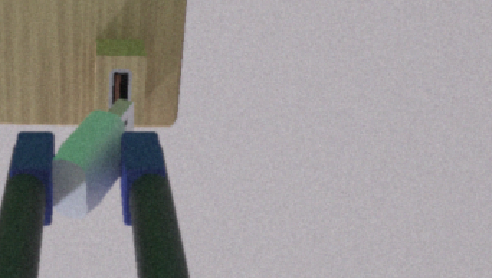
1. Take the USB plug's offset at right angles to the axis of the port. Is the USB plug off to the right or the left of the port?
It's off to the right.
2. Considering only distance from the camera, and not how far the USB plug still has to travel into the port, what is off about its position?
It is too close to the camera
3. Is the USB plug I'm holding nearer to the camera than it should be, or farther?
It's nearer than it should be.
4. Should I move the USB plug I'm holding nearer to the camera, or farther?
I should move it farther.
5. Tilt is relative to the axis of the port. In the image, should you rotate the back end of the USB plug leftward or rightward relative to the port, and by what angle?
Rightward, 26.1°
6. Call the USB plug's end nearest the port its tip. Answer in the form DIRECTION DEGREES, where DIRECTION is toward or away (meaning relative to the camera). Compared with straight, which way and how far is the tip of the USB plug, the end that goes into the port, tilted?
toward 4.2
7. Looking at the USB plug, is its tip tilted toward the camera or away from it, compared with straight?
toward
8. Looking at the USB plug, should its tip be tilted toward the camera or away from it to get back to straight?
away
